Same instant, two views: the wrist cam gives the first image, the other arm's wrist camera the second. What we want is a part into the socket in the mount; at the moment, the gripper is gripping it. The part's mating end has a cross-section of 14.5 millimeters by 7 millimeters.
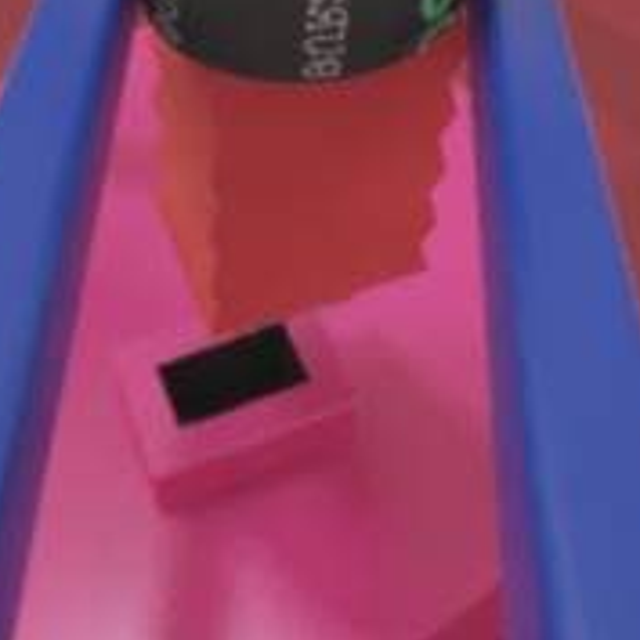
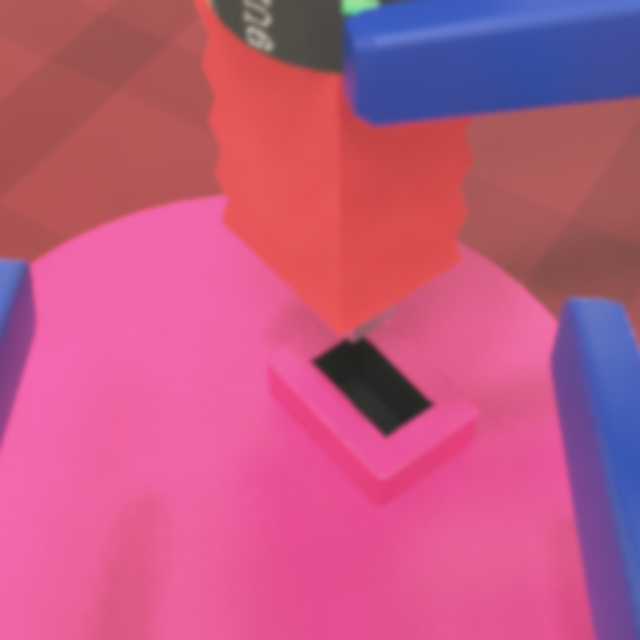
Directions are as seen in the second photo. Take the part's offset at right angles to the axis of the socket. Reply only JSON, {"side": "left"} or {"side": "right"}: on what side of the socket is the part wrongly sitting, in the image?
{"side": "left"}

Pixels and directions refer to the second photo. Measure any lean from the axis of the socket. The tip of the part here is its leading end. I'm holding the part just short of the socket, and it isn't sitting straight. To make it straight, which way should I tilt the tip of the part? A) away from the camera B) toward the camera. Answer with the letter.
A

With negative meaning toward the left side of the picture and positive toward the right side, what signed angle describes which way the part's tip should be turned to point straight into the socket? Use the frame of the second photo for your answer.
-2°

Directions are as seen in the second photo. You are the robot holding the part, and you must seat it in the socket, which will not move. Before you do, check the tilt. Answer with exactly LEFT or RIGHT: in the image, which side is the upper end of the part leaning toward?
LEFT

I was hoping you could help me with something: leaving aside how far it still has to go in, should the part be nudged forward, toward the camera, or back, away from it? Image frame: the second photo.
forward

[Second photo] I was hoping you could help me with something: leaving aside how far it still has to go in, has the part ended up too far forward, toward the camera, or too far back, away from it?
back

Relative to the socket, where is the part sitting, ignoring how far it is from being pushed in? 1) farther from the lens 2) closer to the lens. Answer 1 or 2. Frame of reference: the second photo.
1
